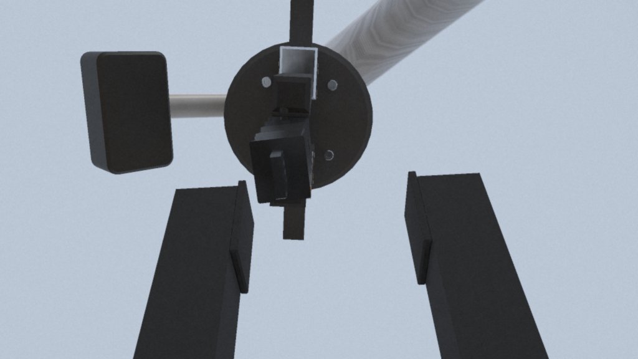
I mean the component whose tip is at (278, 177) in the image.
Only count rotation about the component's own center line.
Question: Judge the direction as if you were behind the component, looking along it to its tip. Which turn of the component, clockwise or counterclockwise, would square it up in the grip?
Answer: counterclockwise
